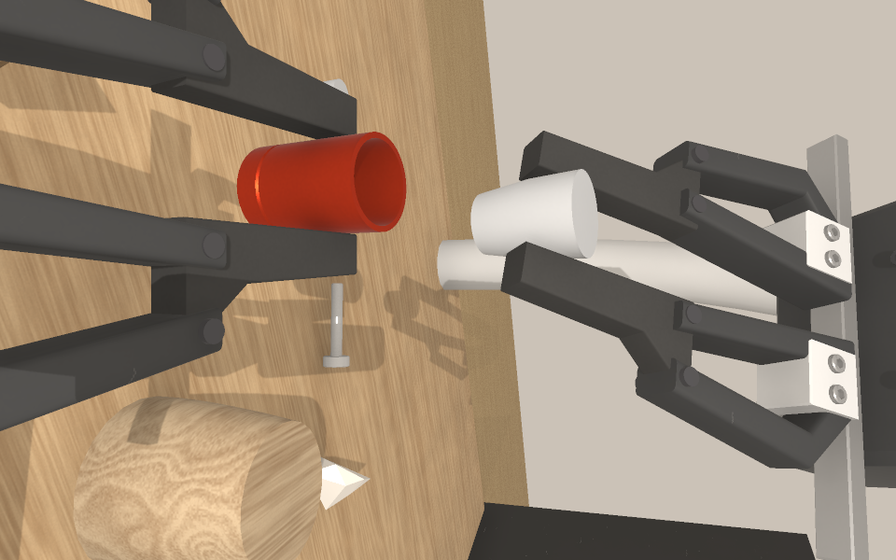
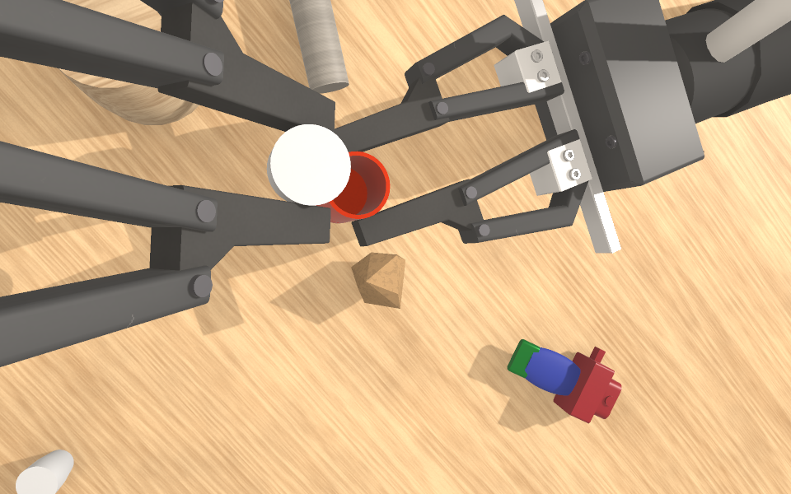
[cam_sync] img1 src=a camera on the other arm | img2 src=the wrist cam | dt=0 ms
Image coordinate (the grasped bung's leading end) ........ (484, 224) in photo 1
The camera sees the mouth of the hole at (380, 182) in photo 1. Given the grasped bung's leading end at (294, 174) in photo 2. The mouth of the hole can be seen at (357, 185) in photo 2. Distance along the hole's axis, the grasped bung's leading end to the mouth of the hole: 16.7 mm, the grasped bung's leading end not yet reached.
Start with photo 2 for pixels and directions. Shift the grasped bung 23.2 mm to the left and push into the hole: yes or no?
No. That move goes the wrong way. Swing the grasped bung's rear end 2° to the left and 2° toward the top of the picture, pivoting on its leading end. Shift the grasped bung 23.2 mm to the right. Then push it straight in.

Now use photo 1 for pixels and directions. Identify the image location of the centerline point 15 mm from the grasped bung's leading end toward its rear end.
(541, 218)

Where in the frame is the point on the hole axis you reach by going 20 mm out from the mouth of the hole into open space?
(457, 175)

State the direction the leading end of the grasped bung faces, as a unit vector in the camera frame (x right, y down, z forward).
[-0.87, 0.05, 0.49]

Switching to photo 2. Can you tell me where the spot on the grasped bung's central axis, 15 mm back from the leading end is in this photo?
(303, 169)

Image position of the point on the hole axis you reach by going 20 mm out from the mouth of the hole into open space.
(373, 177)

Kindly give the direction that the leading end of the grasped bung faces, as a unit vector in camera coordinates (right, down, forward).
[-0.34, -0.03, 0.94]

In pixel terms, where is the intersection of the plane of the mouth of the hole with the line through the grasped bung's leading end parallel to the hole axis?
(288, 181)

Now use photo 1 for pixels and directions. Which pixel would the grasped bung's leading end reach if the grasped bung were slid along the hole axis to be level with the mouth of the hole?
(426, 226)
